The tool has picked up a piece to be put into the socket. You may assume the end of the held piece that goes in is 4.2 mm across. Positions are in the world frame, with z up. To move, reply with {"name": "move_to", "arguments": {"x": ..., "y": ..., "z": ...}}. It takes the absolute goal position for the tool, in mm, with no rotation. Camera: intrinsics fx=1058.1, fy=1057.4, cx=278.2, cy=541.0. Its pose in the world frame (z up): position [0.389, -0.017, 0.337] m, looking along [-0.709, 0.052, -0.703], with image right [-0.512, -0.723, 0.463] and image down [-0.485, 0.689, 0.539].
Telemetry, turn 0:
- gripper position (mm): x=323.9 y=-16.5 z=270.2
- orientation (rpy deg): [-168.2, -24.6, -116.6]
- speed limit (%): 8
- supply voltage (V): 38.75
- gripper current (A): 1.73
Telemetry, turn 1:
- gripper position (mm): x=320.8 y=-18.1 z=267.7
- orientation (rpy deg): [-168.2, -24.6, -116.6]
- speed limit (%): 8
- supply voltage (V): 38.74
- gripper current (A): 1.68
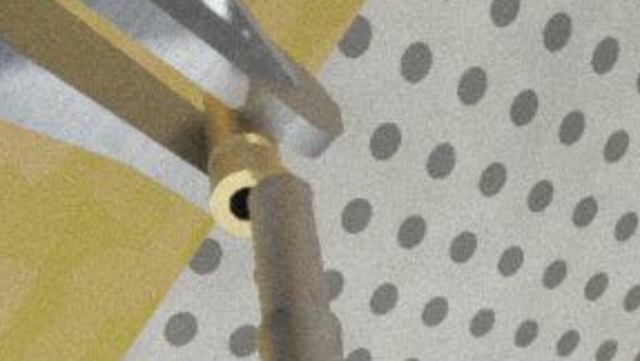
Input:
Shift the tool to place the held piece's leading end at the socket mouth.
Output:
{"name": "move_to", "arguments": {"x": 319.2, "y": -14.0, "z": 265.4}}
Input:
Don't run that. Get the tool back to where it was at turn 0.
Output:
{"name": "move_to", "arguments": {"x": 323.9, "y": -16.5, "z": 270.2}}
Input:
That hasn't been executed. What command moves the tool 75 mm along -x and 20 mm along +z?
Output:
{"name": "move_to", "arguments": {"x": 245.8, "y": -18.1, "z": 287.7}}
